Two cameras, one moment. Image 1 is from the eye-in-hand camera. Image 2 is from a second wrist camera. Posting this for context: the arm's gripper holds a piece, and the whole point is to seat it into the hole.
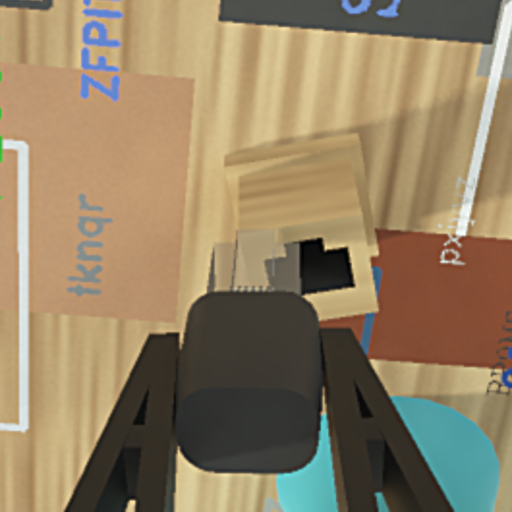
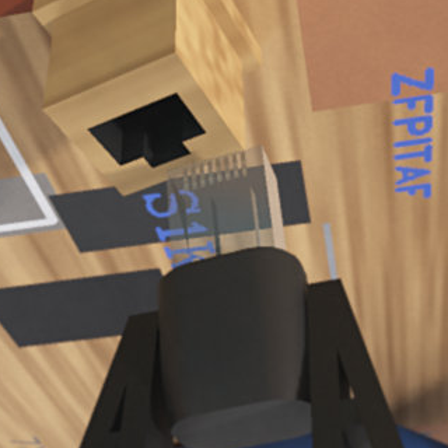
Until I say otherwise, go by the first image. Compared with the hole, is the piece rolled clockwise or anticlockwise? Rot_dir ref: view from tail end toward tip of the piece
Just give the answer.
Clockwise
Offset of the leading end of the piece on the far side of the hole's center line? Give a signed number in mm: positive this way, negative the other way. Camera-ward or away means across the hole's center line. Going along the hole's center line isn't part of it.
-5
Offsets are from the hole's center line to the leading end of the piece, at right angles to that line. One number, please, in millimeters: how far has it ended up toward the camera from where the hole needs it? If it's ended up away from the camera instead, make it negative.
+5 mm
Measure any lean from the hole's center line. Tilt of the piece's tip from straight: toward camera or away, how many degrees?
Away, 5°
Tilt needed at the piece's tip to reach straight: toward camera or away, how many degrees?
Toward, 5°
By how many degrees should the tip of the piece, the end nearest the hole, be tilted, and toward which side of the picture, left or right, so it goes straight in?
2° to the left
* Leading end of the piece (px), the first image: (256, 263)
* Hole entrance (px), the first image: (309, 273)
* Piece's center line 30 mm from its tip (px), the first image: (248, 416)
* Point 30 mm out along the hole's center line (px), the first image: (327, 437)
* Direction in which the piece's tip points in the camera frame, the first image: [0.06, -0.31, 0.95]
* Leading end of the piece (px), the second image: (221, 173)
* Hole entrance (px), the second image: (147, 131)
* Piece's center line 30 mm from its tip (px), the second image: (245, 406)
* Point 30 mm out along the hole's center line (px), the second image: (137, 349)
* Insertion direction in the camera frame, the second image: [-0.02, -0.84, 0.54]
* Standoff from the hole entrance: 4 mm
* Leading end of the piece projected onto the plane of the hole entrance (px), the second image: (221, 146)
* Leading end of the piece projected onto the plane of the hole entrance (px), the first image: (256, 244)
